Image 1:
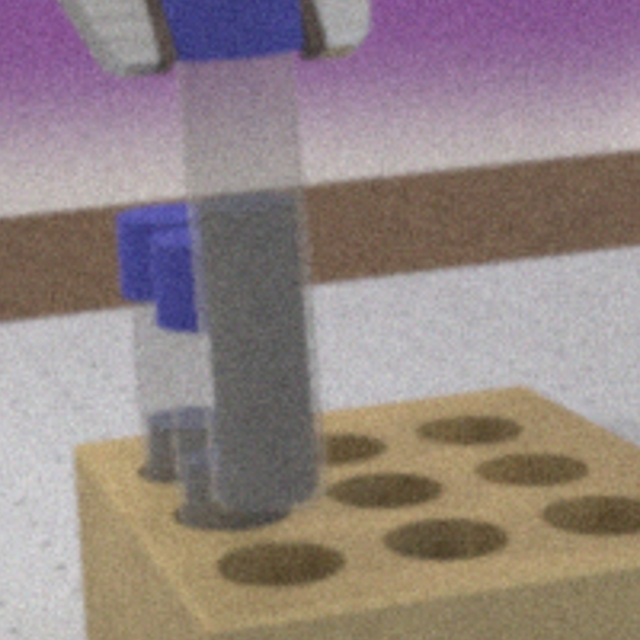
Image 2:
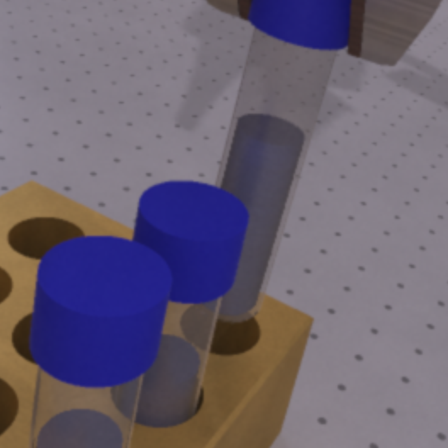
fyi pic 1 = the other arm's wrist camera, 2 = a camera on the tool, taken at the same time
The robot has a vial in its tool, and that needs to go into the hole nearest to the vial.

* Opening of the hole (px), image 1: (280, 563)
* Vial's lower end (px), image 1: (271, 499)
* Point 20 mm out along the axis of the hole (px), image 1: (269, 400)
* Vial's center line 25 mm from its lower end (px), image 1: (254, 298)
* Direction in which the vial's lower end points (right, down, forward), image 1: [0.09, 1.00, 0.04]
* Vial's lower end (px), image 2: (224, 300)
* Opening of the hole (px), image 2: (220, 326)
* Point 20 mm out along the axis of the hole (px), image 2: (240, 242)
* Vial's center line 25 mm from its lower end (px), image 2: (255, 188)
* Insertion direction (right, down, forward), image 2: [-0.23, 0.89, 0.40]
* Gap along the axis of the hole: 7.5 mm
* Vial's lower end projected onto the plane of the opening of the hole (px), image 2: (217, 331)
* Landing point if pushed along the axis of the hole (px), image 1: (275, 559)

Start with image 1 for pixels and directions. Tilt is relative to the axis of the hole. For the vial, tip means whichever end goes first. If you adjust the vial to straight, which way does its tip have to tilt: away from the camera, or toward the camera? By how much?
Toward the camera, 2 degrees

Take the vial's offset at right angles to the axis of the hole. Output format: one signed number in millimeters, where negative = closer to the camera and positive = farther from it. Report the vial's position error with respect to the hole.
1.5

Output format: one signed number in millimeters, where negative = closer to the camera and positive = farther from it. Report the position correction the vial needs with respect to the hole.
-1.5

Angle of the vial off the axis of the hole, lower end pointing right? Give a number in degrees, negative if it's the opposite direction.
1

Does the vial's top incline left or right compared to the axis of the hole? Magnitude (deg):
1 degree left

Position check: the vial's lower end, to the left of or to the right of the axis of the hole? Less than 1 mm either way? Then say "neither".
neither
